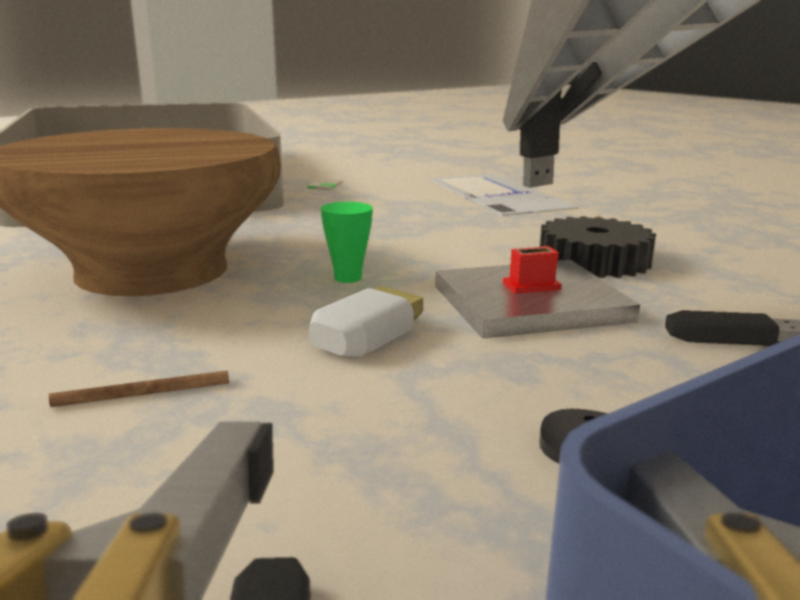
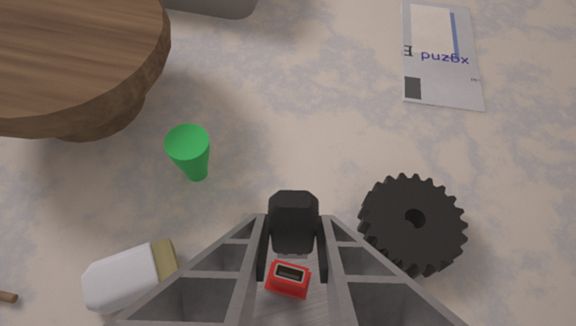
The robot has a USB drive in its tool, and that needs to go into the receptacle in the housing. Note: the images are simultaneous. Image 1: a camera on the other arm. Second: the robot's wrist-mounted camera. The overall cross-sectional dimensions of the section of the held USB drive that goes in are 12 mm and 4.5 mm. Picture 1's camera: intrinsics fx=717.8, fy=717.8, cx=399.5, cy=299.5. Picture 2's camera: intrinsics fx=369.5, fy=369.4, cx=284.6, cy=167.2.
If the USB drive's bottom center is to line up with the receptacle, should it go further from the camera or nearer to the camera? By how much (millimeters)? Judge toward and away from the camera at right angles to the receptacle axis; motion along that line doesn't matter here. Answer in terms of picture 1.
0.6 mm nearer
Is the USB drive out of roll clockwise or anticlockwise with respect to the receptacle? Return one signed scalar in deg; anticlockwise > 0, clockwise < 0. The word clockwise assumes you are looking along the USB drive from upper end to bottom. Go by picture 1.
13
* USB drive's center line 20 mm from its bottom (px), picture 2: (292, 235)
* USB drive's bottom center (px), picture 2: (292, 253)
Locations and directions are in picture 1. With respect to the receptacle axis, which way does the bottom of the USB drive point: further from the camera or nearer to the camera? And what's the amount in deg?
1 deg further
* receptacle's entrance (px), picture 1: (534, 250)
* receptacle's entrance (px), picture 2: (289, 273)
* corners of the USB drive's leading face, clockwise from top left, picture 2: (277, 247), (307, 248), (307, 259), (277, 258)
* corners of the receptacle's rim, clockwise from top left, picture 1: (518, 250), (545, 247), (551, 251), (523, 253)
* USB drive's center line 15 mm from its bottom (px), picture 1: (539, 147)
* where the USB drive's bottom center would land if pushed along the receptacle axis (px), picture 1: (533, 250)
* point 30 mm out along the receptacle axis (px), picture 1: (540, 178)
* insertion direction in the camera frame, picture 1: [-0.01, 0.93, 0.36]
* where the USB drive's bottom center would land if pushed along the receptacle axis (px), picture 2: (289, 271)
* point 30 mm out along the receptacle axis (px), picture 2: (293, 253)
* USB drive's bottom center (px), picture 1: (538, 185)
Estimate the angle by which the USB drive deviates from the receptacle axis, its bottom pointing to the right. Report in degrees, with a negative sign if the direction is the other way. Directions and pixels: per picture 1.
3
